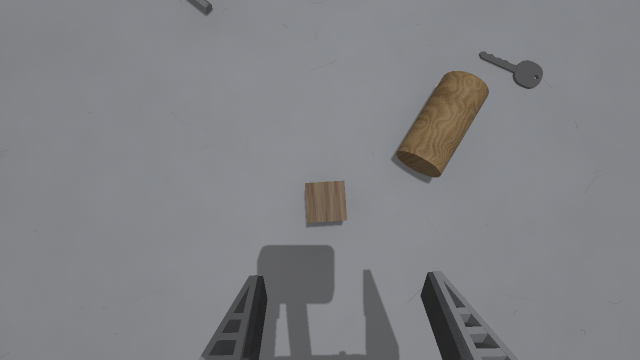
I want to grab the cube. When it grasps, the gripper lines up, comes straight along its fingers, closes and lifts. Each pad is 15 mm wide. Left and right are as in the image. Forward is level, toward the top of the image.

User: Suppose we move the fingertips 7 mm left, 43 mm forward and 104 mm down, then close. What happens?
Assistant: It's held firmly, and lifts cleanly.

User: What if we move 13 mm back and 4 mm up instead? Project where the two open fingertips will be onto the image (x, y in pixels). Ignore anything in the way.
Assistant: (263, 325) and (428, 321)

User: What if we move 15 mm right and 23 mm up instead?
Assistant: (300, 307) and (499, 302)
